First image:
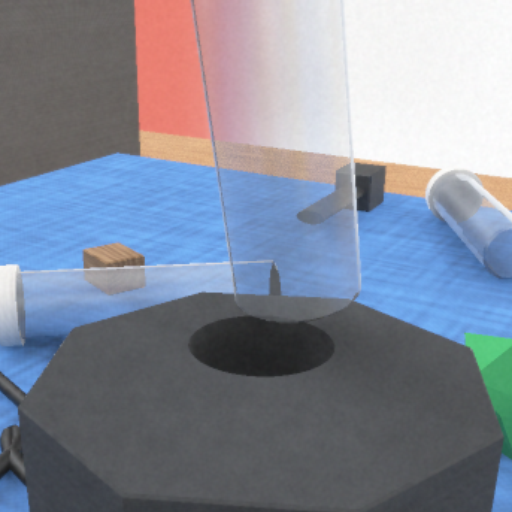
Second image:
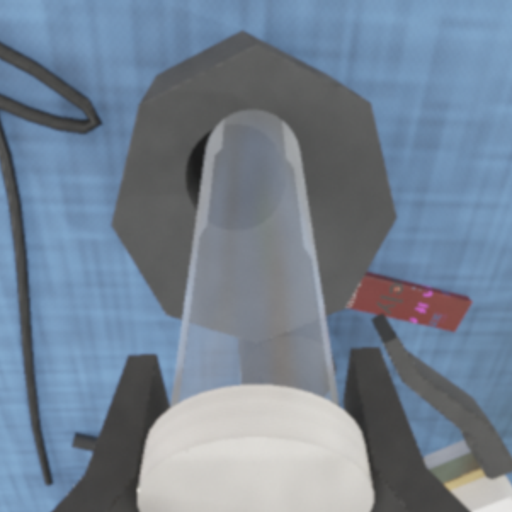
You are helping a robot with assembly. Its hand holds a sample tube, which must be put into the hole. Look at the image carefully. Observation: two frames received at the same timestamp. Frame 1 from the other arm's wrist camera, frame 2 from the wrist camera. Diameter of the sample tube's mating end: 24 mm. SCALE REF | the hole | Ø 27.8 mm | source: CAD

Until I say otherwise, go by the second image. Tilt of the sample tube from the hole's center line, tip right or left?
Right
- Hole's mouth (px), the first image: [261, 343]

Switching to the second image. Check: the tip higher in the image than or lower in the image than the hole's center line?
Higher
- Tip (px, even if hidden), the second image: [252, 160]
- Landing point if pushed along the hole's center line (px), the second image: [250, 152]
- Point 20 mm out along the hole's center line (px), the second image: [240, 204]
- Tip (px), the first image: [298, 294]
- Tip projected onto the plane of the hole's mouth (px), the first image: [296, 334]

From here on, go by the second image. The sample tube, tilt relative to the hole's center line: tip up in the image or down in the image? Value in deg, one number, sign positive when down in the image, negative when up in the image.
-9.4

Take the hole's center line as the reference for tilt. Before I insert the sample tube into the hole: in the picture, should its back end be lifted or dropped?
Lifted
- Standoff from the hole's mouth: 8.4 mm
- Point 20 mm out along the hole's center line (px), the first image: [263, 242]
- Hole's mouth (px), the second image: [236, 180]

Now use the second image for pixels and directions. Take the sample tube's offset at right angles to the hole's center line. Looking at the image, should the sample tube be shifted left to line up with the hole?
Yes

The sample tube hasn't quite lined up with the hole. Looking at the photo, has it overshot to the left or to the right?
It has overshot to the right.
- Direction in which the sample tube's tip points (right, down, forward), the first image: [0.14, 0.85, 0.52]
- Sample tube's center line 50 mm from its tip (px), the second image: [253, 273]
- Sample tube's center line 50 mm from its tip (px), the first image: [269, 19]

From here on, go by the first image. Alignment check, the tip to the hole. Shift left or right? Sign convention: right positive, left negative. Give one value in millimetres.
-6.7

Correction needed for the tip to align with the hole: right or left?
Left

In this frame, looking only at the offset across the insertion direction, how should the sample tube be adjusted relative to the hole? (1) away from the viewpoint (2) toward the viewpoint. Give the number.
2

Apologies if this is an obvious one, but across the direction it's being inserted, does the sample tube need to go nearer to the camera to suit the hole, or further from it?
nearer
